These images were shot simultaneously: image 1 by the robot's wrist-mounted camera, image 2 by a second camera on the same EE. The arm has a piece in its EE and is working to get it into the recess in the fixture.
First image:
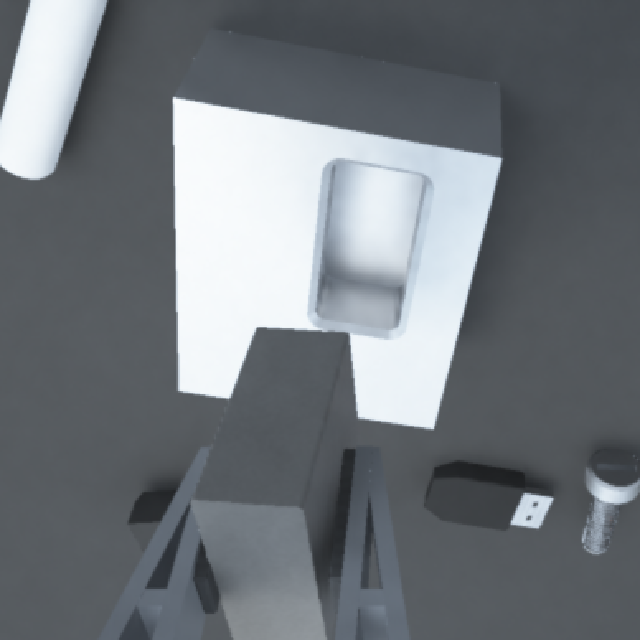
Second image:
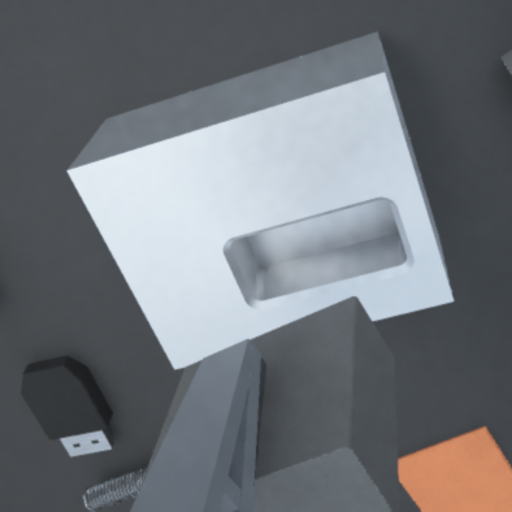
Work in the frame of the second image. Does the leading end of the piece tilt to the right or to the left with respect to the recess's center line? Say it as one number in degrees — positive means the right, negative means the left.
3

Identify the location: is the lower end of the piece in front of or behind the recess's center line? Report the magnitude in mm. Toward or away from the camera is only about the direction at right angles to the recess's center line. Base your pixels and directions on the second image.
3 mm in front

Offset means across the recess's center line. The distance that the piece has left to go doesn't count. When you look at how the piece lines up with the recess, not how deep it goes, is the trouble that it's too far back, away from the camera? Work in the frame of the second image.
No

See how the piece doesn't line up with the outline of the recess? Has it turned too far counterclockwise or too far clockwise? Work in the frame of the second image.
counterclockwise

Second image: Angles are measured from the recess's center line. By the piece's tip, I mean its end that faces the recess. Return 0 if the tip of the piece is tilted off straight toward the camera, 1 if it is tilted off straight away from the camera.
1

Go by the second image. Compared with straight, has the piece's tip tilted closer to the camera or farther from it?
Farther from the camera.
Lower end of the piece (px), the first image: [313, 408]
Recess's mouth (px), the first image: [366, 256]
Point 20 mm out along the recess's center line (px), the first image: [356, 323]
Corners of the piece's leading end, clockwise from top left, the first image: [254, 325], [349, 331], [364, 479], [283, 473]
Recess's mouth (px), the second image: [318, 256]
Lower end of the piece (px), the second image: [287, 363]
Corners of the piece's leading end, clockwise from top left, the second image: [183, 367], [356, 294], [395, 359], [226, 425]
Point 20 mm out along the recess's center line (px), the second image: [315, 311]
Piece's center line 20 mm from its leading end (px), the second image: [272, 450]
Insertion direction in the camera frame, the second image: [0.04, -0.47, 0.88]
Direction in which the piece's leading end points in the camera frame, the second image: [0.09, -0.42, 0.90]
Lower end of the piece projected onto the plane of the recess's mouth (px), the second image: [299, 242]
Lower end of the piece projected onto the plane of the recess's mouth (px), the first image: [341, 264]

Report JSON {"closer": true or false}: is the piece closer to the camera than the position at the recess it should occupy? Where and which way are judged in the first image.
{"closer": false}

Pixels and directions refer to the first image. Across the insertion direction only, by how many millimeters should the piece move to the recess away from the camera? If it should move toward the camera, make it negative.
-3 mm
